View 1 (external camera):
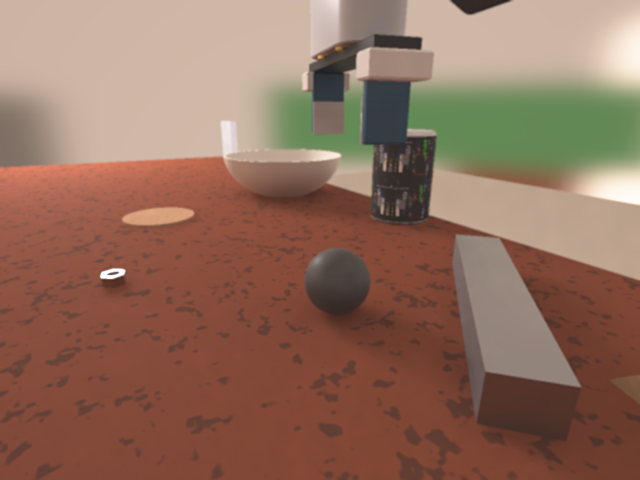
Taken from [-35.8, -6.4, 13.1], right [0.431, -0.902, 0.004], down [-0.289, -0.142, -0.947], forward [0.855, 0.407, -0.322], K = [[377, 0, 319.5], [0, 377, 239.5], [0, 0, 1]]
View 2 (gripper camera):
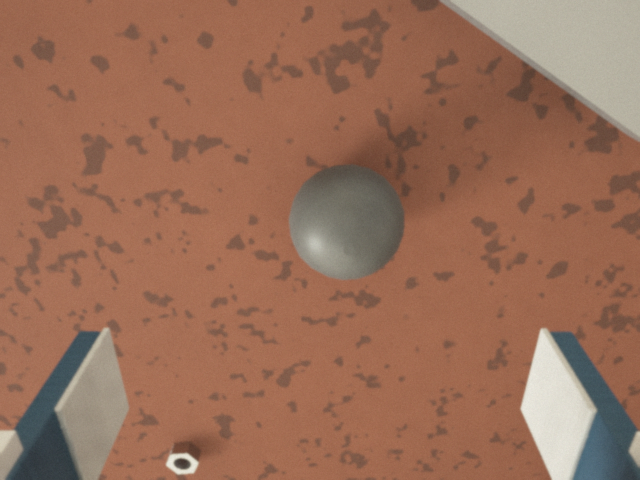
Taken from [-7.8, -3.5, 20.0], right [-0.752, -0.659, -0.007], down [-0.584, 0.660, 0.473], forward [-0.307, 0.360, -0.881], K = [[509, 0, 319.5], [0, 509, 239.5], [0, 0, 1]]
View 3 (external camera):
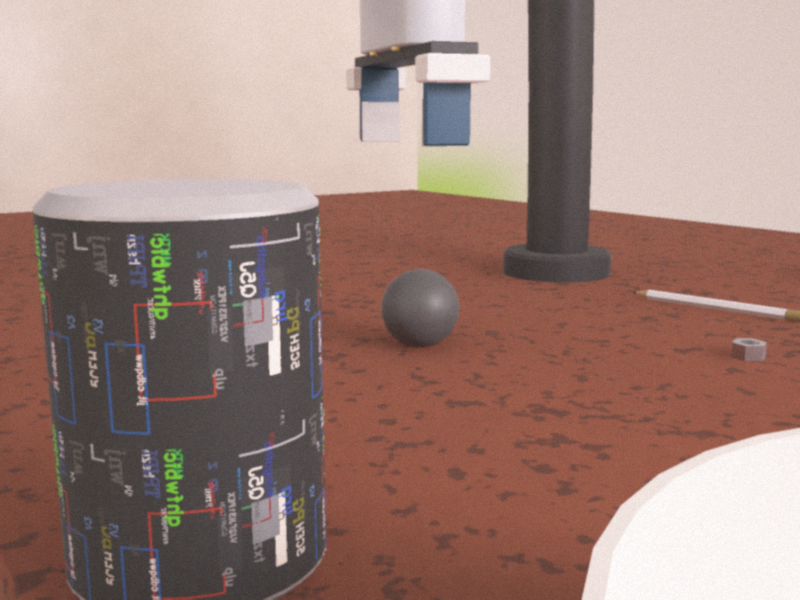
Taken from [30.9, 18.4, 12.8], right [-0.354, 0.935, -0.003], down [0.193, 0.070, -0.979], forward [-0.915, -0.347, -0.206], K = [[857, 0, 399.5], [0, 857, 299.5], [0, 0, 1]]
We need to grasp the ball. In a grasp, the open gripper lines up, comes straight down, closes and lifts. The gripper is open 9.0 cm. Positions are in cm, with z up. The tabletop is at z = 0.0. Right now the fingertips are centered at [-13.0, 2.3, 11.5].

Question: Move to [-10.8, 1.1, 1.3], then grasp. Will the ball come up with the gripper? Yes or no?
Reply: No
